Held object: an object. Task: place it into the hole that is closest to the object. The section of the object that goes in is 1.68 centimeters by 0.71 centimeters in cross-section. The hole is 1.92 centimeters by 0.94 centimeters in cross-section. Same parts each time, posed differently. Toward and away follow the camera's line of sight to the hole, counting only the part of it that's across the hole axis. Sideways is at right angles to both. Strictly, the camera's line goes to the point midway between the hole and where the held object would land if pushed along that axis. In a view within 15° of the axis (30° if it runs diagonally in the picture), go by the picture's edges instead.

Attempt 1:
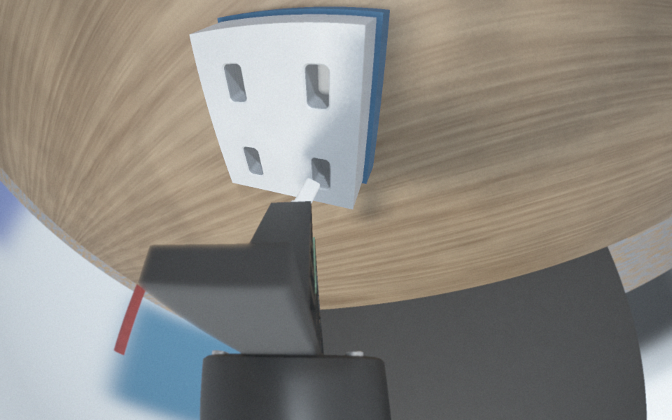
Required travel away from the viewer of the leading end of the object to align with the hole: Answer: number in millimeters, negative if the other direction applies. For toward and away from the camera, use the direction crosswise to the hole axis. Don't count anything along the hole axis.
-2.3

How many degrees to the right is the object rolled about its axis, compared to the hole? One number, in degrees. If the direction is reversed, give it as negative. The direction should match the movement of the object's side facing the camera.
23

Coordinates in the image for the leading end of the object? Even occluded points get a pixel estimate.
(309, 190)

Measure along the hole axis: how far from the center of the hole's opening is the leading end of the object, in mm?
10.0 mm

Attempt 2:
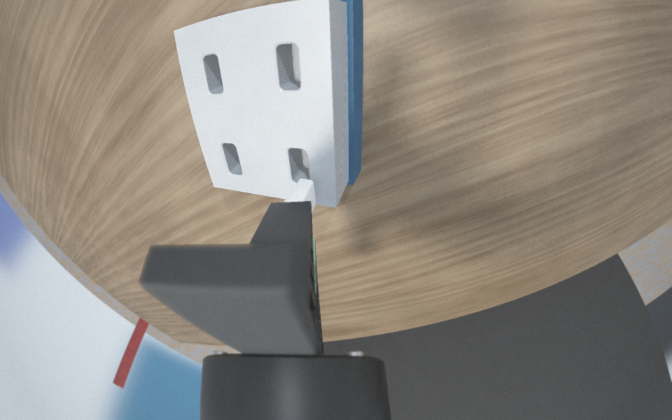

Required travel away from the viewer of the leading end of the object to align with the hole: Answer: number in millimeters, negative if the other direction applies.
-7.6

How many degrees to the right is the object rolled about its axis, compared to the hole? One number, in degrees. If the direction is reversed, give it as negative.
3

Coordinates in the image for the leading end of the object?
(308, 191)

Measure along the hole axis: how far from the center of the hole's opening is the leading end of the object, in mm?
1.3 mm

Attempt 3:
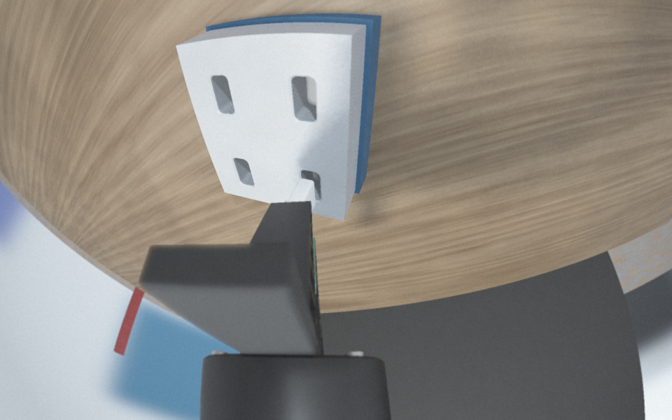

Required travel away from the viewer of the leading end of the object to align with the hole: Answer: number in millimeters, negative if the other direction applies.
0.0

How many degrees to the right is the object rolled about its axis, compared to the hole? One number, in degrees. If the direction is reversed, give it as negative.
0

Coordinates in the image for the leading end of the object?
(308, 191)

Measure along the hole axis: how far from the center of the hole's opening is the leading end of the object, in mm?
3.3 mm

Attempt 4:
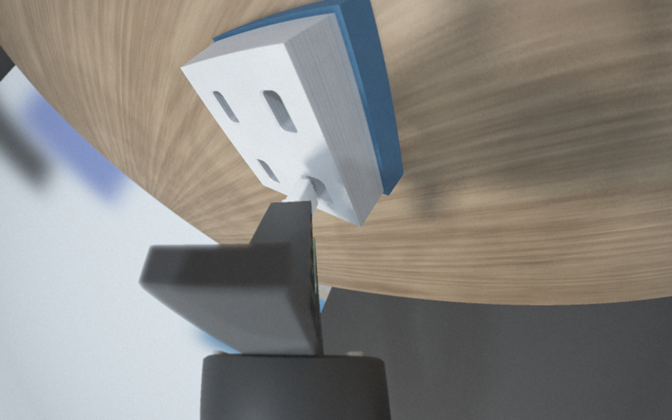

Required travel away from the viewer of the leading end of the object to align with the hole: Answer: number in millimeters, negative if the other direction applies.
-3.6

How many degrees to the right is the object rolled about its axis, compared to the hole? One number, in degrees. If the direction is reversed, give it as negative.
0

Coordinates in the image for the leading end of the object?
(308, 191)

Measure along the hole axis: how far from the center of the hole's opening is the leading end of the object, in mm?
2.4 mm

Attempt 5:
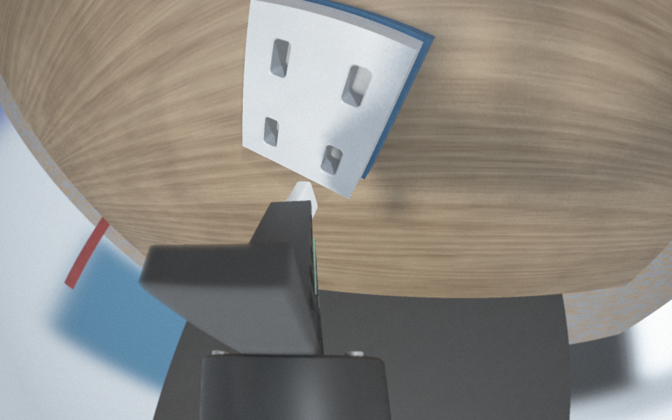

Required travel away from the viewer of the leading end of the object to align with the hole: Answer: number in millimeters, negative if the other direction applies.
-2.7

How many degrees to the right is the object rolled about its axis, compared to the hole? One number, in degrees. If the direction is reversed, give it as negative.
-27

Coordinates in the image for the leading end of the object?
(308, 194)

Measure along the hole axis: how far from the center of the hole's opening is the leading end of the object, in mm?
24.9 mm

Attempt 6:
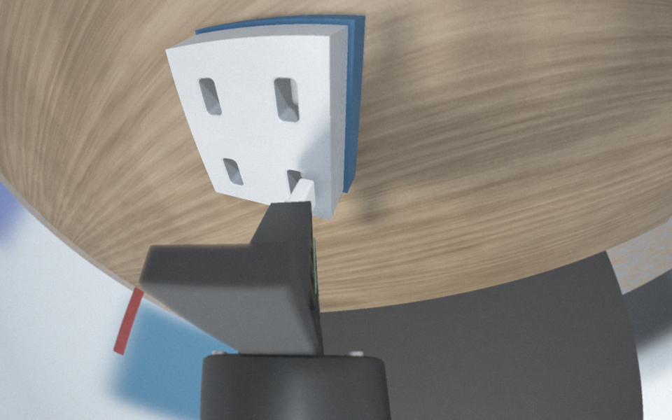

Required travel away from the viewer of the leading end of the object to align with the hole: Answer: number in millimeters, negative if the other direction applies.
3.5

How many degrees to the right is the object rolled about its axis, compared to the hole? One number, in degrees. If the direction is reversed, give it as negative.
0

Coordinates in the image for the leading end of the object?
(308, 191)

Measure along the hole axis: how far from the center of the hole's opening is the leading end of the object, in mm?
2.5 mm

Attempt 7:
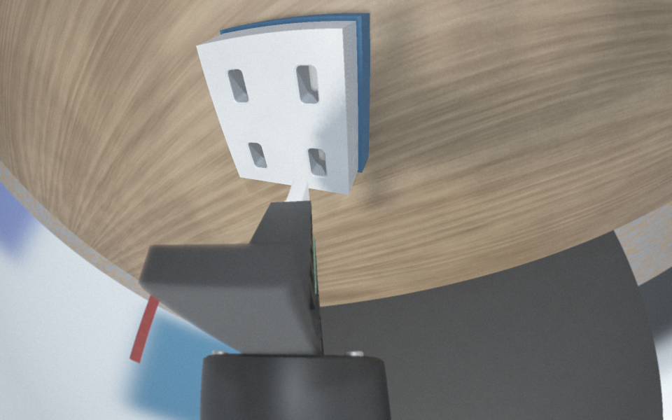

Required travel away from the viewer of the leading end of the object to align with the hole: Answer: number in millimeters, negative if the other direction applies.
2.0

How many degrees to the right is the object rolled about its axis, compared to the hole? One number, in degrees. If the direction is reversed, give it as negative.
4

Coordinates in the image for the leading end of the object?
(302, 192)

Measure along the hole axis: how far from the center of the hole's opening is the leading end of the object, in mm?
24.2 mm

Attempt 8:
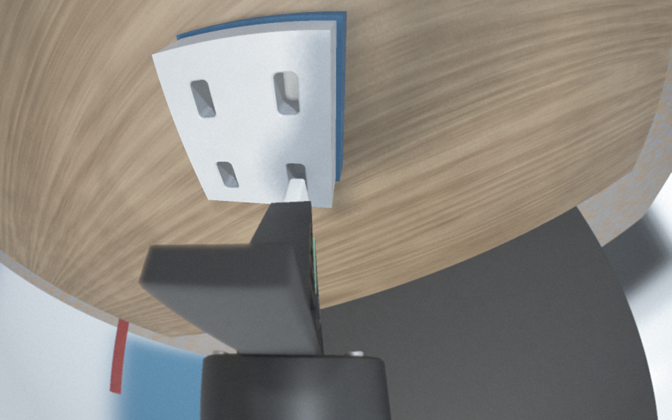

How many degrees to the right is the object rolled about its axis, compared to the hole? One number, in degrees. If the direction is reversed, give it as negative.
-4

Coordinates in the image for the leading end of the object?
(299, 190)

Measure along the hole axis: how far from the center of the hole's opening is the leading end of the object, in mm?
7.9 mm
